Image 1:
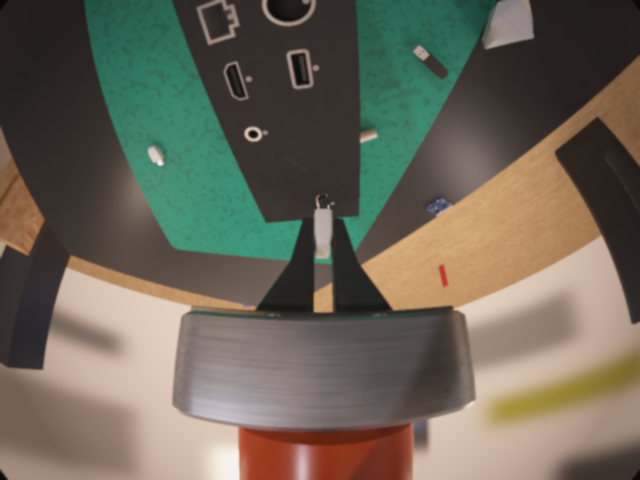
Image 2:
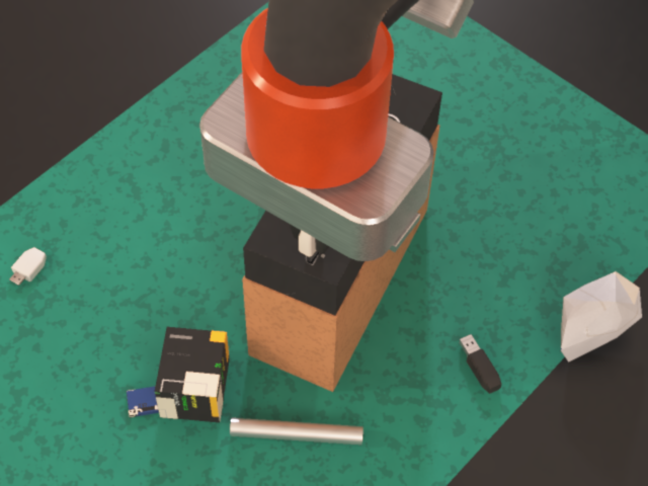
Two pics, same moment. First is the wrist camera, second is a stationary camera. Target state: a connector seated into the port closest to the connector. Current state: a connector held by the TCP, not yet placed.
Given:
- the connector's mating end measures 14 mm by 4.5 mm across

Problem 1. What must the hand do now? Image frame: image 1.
Turn the connector 8.4° anticlockwise, as seen from its rear end. Then guide it straight in.
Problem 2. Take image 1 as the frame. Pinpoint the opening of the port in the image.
[322, 203]
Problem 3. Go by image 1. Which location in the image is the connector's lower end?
[322, 205]
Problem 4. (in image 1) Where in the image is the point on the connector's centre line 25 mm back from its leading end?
[322, 247]
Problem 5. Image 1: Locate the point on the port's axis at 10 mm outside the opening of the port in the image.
[322, 218]
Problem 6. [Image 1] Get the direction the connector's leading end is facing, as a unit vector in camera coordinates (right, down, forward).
[0.00, -0.86, 0.51]
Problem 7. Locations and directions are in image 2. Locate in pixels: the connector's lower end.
[314, 250]
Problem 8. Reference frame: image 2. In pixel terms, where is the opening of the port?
[314, 252]
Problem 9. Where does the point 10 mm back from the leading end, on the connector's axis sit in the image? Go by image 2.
[314, 240]
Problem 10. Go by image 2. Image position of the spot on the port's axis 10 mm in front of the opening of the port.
[314, 242]
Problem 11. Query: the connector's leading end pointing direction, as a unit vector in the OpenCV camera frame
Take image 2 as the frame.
[0.00, 0.54, 0.84]
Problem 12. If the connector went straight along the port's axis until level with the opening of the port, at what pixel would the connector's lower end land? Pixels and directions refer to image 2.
[314, 252]
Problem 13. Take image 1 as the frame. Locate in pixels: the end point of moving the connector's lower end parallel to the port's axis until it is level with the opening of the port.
[322, 203]
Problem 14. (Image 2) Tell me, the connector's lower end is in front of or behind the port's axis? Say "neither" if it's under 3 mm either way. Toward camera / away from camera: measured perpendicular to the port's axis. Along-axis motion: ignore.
neither
